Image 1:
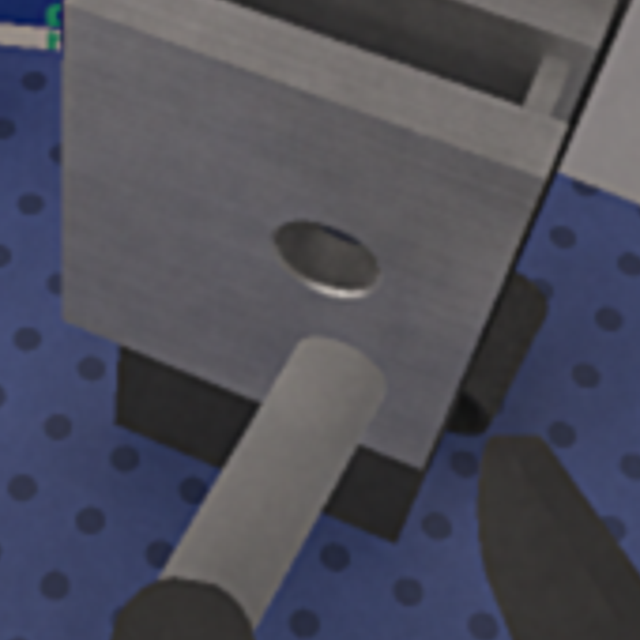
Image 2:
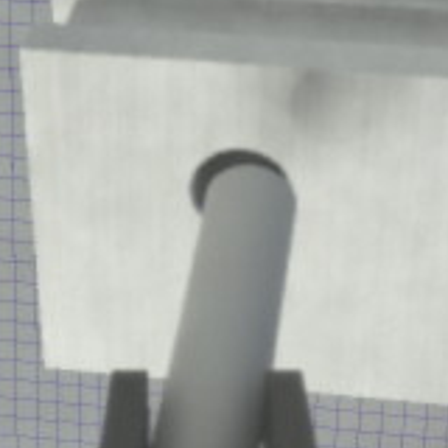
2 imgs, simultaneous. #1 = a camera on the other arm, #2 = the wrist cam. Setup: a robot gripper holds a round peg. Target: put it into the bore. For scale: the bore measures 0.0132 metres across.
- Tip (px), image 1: (341, 369)
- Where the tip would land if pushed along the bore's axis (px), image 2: (261, 152)
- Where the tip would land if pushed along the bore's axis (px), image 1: (375, 292)
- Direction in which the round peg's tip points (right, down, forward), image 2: [0.15, -0.64, 0.75]
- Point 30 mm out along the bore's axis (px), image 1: (228, 467)
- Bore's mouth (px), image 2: (241, 193)
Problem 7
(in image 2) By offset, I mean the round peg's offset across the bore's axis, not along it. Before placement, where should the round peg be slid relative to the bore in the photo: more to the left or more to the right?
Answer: It should be slid more to the left.
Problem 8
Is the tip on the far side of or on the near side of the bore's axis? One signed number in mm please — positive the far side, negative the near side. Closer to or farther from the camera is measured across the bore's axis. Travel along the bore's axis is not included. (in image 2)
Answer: -7.1
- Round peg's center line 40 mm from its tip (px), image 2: (207, 440)
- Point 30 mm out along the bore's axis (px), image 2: (212, 333)
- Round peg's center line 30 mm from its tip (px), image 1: (220, 579)
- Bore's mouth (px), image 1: (325, 259)
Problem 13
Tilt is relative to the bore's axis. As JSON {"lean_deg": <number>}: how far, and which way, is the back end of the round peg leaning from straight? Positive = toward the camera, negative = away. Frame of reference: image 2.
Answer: {"lean_deg": -5}
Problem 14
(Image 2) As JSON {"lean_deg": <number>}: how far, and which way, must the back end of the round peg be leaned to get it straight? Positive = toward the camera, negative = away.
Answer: {"lean_deg": 5}
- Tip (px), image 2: (251, 201)
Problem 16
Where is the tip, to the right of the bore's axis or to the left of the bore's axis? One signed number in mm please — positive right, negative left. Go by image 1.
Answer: 7.0
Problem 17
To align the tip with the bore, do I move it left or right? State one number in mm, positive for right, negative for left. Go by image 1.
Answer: -7.0
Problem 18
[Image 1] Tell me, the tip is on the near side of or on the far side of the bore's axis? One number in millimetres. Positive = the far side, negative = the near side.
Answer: 2.0
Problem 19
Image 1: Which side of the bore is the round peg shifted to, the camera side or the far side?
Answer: The far side, 2.0 mm.
